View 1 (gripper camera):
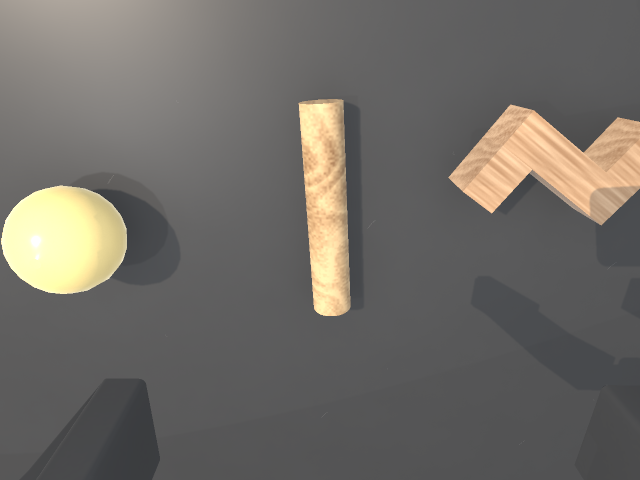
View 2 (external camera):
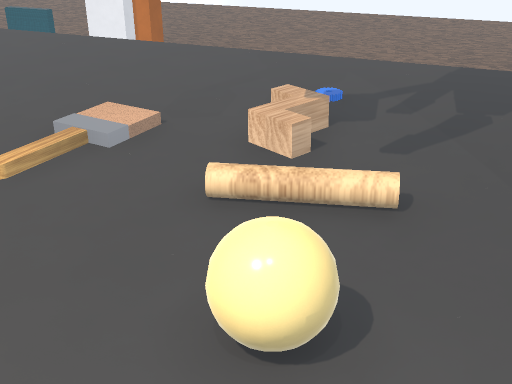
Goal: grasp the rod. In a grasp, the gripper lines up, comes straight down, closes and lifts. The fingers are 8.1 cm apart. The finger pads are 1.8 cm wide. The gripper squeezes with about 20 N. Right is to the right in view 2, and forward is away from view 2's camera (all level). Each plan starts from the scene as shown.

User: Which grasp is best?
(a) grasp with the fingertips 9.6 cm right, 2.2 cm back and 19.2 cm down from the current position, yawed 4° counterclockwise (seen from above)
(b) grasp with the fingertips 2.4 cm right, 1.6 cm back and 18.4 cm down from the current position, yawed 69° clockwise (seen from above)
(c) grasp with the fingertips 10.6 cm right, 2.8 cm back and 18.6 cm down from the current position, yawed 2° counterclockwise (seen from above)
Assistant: (a)

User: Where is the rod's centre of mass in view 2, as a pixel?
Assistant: (301, 184)

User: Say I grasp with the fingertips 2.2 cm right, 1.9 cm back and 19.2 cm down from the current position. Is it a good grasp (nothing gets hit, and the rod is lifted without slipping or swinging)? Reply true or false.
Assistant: true

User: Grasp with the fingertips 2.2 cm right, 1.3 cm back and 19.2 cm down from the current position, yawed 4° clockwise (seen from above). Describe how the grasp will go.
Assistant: It's held firmly, and lifts cleanly.

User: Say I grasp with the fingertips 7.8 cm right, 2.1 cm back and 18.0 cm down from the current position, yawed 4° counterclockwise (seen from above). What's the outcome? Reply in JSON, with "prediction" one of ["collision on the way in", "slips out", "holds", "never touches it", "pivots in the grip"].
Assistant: {"prediction": "slips out"}
